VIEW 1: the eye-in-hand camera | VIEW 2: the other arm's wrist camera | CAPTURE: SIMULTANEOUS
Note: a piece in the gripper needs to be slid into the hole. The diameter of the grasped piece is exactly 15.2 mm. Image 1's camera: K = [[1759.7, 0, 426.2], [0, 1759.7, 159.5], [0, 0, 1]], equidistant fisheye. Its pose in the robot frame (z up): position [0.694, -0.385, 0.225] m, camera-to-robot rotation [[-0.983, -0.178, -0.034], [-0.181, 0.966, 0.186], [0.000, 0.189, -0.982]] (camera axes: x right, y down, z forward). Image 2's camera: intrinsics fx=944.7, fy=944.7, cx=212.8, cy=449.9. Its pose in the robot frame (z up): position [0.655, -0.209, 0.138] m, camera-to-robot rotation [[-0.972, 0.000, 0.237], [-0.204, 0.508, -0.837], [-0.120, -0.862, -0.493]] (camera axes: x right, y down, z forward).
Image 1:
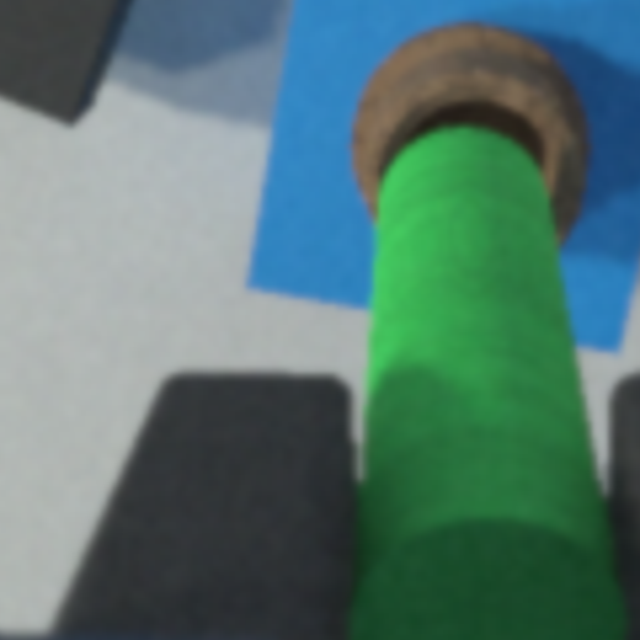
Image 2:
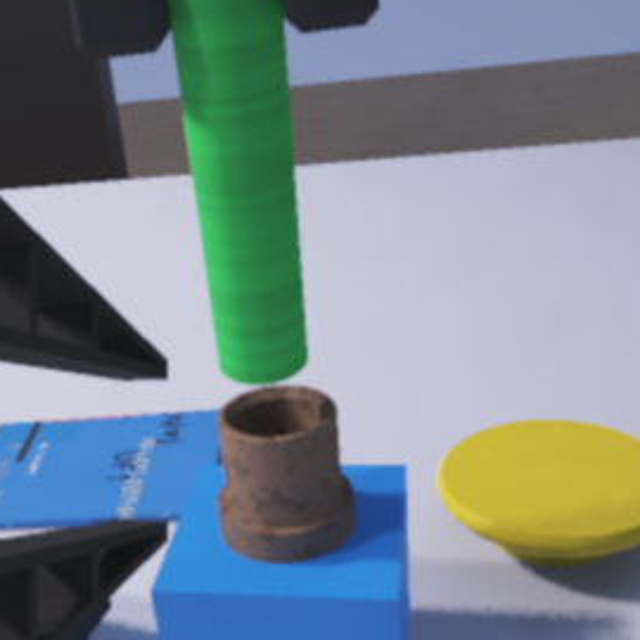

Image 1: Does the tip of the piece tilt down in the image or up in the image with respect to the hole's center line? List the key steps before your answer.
Tip at (463, 210)
50 mm back along its center line: (479, 486)
If it were straight, that would be at (480, 386)
The difference has a component of 102.9 px down in the image
At about 15.05 px/mm, that's 102.9 / 15.05 = 6.8 mm
Its rear end leans asin(6.8 / 50) = 8° that way, so its tip points up in the image
Answer: Up

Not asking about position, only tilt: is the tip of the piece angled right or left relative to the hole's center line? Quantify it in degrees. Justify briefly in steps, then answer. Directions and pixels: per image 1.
Tip at (463, 210)
50 mm back along its center line: (479, 486)
If it were straight, that would be at (480, 386)
The difference has a component of 0.3 px right
At about 16.06 px/mm, that's 0.3 / 16.06 = 0.0 mm
Its rear end leans asin(0.0 / 50) = 0° that way
Answer: 0°

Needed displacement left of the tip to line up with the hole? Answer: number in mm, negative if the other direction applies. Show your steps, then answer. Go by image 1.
Tip at (463, 210), hole at (475, 181)
Gap along the axis ≈ 10.1 mm
Pushed straight in, it lands at (461, 186)
Its miss has a component of 14.0 px left
Scale that way ≈ 10.55 px/mm
Offset = 14.0 / 10.55 = 1.3 mm
Answer: -1.3
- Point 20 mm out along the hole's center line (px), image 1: (481, 230)
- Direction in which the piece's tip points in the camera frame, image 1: [0.00, -0.32, 0.95]
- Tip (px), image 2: (263, 359)
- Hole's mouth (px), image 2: (276, 410)
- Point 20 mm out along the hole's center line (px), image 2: (265, 303)
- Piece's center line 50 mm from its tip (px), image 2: (230, 52)
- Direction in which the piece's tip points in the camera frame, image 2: [0.12, 0.79, 0.61]
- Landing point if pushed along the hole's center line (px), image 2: (268, 412)

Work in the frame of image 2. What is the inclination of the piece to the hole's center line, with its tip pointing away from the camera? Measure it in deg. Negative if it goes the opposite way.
+8
